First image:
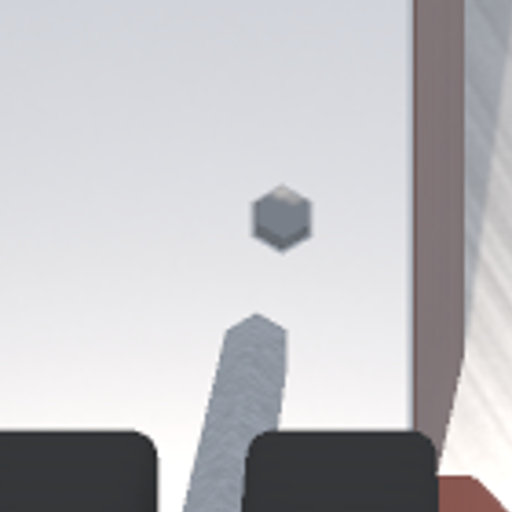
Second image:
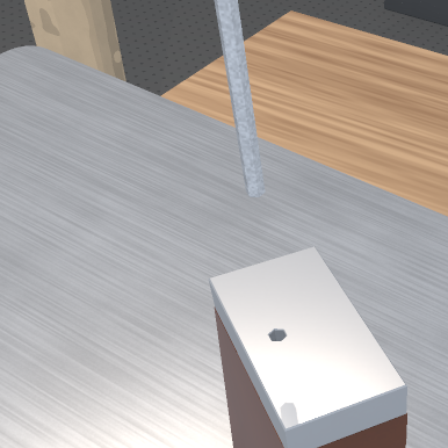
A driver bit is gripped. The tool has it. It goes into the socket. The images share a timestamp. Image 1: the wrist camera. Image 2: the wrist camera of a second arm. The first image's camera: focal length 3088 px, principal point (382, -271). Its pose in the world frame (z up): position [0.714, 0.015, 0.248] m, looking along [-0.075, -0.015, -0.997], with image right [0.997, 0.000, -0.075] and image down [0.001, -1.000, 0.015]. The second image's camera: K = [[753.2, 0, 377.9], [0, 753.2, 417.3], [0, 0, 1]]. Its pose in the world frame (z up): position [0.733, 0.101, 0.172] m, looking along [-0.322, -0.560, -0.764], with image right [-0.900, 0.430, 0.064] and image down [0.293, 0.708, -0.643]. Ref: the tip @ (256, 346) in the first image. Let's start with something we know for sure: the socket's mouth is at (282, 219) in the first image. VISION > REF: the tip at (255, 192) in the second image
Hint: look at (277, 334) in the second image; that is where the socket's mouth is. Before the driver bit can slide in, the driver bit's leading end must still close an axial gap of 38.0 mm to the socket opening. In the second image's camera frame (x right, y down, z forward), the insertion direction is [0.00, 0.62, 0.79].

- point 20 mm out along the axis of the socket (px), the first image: (270, 279)
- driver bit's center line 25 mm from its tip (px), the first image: (233, 469)
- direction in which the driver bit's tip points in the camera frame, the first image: [0.00, -0.02, 1.00]
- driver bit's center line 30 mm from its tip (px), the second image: (230, 30)
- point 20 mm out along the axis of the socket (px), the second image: (267, 267)
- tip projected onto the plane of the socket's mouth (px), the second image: (277, 334)
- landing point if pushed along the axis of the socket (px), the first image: (281, 219)

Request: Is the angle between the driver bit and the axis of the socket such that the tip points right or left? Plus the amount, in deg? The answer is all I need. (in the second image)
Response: 0°

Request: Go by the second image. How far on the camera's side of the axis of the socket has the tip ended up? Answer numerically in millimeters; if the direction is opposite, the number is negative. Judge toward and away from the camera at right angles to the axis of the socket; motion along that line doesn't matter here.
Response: 0.0

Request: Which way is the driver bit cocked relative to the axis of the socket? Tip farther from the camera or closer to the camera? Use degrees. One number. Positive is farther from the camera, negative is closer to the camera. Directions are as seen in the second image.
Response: 0
